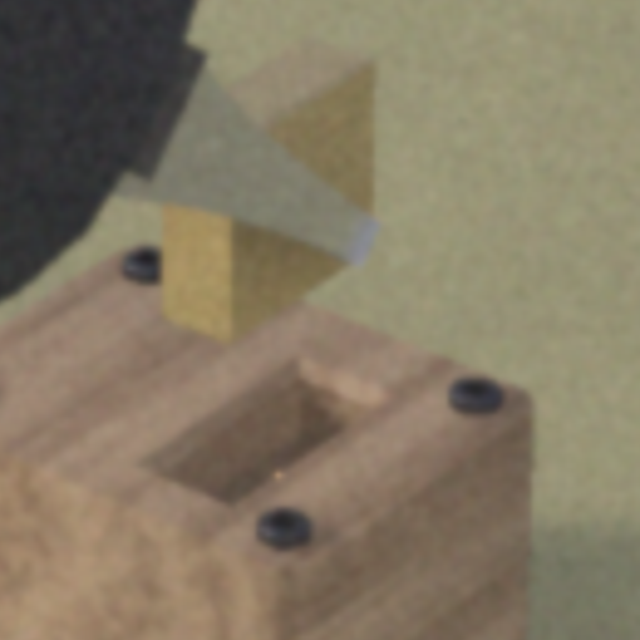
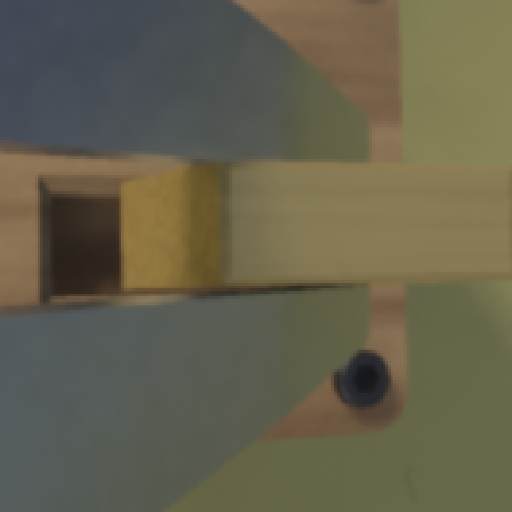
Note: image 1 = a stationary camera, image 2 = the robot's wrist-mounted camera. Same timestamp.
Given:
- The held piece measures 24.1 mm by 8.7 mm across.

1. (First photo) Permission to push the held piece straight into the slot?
Yes. It's lined up and straight, so push it straight in.
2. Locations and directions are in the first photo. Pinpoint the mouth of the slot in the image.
(265, 429)
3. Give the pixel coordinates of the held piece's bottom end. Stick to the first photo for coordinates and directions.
(267, 288)
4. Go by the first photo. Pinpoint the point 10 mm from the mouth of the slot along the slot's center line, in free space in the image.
(266, 346)
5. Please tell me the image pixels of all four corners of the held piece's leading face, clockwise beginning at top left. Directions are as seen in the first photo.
(170, 321), (305, 233), (364, 256), (229, 345)
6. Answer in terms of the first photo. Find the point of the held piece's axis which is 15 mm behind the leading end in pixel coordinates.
(268, 160)
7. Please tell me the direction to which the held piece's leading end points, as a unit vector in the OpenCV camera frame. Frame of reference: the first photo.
[0.05, 0.90, 0.44]
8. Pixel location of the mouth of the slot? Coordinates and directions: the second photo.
(186, 243)
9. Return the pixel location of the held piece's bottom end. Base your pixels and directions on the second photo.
(255, 235)
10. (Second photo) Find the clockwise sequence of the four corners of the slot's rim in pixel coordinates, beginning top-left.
(55, 191), (305, 194), (307, 291), (56, 297)
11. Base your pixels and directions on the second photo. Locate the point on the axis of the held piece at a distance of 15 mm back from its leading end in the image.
(329, 227)
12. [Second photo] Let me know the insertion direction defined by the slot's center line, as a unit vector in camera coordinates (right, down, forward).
[-0.49, 0.05, 0.87]
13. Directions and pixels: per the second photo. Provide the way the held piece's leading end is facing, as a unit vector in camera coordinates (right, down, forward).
[-0.49, 0.05, 0.87]
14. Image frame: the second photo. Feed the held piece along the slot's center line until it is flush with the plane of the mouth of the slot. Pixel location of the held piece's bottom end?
(188, 243)
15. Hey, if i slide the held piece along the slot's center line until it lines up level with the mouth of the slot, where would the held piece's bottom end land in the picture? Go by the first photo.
(266, 428)
